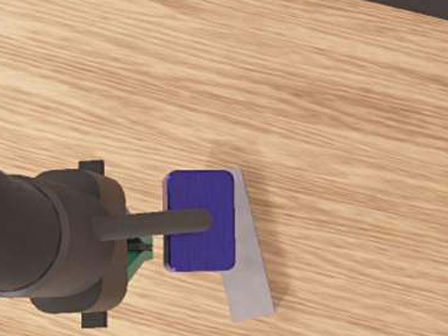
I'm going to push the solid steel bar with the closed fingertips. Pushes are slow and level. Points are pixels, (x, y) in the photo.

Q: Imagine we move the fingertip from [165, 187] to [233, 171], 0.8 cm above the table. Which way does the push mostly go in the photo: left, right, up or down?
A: right

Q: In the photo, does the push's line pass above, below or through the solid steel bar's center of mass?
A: Above it

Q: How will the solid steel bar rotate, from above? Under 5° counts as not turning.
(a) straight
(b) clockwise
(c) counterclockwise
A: b
